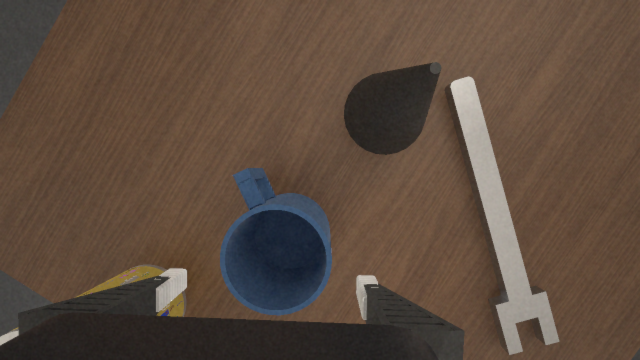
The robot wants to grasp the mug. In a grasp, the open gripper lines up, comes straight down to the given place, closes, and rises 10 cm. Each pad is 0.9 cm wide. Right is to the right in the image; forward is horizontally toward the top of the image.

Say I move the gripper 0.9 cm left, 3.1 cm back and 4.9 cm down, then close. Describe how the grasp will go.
It slips out as the fingers close.

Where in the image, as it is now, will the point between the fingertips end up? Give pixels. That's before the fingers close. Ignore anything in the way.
(271, 295)

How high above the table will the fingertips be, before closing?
5.8 cm
